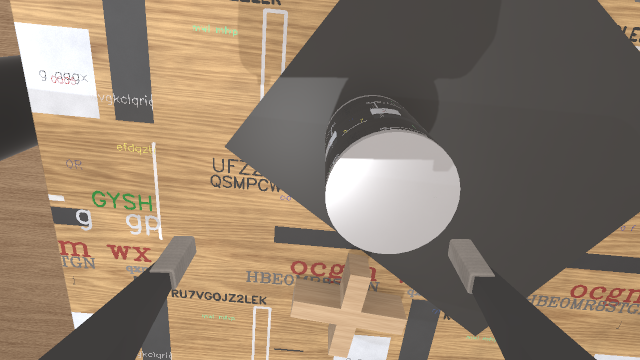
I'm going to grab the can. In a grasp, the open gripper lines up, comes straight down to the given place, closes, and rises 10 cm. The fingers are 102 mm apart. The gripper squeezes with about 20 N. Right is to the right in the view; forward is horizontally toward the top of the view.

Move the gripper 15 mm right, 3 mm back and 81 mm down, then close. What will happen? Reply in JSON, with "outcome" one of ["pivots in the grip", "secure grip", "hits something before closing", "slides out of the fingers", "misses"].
{"outcome": "hits something before closing"}

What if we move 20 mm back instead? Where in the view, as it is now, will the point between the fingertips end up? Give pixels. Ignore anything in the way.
(321, 286)

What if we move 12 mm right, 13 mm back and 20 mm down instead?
(347, 246)

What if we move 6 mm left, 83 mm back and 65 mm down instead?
(312, 302)

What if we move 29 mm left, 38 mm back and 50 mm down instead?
(270, 255)

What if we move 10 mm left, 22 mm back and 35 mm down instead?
(302, 245)

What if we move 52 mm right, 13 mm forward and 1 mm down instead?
(454, 217)

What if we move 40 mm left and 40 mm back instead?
(231, 322)

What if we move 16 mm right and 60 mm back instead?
(355, 357)
